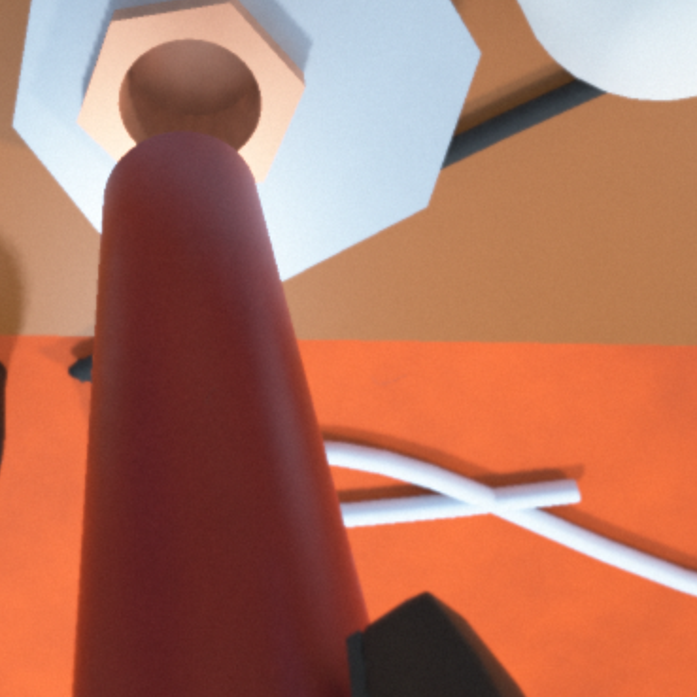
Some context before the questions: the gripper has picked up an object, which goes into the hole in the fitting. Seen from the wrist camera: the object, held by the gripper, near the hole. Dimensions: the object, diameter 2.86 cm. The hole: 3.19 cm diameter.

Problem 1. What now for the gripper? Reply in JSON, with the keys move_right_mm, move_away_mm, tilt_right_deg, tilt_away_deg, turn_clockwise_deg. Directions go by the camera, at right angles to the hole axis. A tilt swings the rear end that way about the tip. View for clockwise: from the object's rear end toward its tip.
{"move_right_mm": -0.2, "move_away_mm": 0.2, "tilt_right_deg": -5, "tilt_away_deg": 5, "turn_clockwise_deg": 0}
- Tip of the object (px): (180, 202)
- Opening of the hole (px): (190, 104)
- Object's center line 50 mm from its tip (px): (198, 379)
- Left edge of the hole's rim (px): (118, 97)

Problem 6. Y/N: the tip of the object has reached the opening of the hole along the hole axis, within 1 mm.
No
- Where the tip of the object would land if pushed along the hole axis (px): (190, 104)
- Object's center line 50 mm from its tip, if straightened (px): (160, 404)
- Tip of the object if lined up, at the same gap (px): (179, 203)
